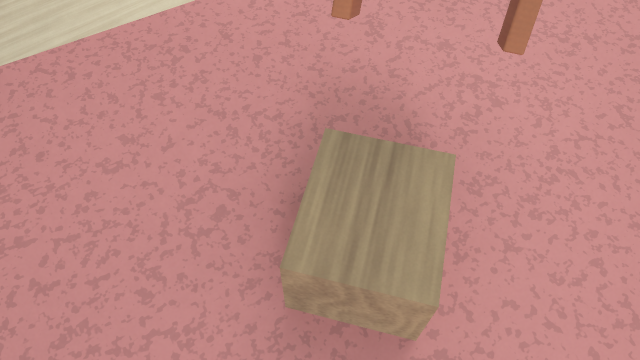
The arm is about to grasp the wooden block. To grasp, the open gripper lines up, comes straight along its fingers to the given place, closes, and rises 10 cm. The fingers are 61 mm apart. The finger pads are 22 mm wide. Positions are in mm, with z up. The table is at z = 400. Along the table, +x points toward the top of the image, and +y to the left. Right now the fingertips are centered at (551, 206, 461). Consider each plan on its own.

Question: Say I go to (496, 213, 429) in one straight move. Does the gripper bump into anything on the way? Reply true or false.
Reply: true

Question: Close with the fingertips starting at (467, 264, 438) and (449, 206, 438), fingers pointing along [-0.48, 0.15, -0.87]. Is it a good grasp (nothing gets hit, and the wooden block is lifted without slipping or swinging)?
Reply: Yes

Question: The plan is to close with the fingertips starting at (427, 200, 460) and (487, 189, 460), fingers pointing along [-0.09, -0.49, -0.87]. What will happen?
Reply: The fingers miss it, and close on air.

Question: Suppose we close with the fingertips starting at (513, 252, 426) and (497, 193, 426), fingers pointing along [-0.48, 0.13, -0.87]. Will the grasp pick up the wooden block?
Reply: Yes.

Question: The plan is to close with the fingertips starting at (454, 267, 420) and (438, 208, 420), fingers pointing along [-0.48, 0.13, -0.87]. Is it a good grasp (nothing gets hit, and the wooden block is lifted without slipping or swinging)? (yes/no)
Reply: yes

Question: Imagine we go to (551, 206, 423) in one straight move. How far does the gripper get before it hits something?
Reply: All the way

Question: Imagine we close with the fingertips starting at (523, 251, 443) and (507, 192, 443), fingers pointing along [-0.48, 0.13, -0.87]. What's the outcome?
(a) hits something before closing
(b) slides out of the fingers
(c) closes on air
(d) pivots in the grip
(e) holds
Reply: c

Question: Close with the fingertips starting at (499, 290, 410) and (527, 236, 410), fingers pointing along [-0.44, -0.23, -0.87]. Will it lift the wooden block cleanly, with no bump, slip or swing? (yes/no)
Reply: no

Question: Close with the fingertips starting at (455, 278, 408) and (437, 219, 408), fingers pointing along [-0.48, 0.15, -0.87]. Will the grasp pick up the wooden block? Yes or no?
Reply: No

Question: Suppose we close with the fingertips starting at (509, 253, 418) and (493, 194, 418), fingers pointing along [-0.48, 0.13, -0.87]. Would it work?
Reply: Yes

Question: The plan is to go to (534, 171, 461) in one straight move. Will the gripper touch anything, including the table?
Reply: No.

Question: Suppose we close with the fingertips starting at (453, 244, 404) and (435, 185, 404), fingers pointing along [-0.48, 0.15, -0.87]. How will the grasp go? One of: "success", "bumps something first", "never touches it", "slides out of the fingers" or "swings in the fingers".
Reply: bumps something first

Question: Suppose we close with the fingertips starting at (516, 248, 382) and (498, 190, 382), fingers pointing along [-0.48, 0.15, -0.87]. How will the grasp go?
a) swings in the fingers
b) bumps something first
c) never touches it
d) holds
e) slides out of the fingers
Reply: b

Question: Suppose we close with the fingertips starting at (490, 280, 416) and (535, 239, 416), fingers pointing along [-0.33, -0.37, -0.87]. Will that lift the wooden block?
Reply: No

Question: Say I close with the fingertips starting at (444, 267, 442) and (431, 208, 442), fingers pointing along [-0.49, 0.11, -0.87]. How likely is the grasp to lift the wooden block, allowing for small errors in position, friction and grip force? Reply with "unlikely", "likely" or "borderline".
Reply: borderline
